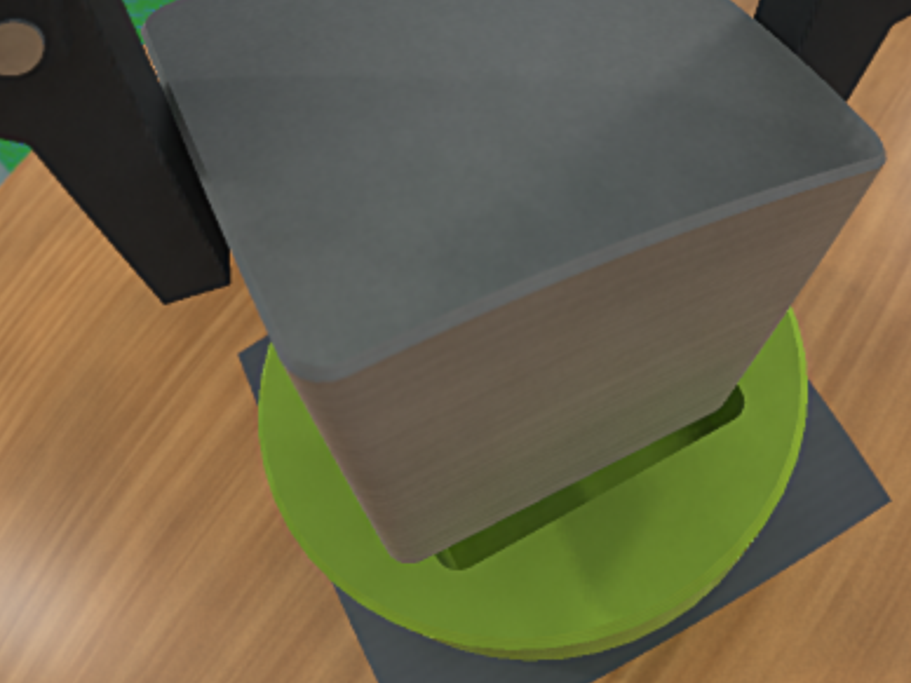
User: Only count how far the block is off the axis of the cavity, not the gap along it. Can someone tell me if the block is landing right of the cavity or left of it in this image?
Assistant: It's landing left of it.

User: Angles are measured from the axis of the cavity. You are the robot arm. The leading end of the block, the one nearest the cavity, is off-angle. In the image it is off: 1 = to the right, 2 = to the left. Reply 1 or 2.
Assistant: 2

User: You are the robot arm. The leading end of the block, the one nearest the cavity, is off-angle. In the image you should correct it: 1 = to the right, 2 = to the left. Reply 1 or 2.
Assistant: 1

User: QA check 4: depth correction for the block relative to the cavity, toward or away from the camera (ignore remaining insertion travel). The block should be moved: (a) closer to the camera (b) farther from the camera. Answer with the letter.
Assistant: b

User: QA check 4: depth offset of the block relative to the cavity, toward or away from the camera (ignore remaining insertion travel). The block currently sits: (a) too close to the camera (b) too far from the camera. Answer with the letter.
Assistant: a

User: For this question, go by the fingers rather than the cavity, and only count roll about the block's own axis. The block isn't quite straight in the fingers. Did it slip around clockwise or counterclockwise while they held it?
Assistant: It slipped around counterclockwise, 15 degrees.
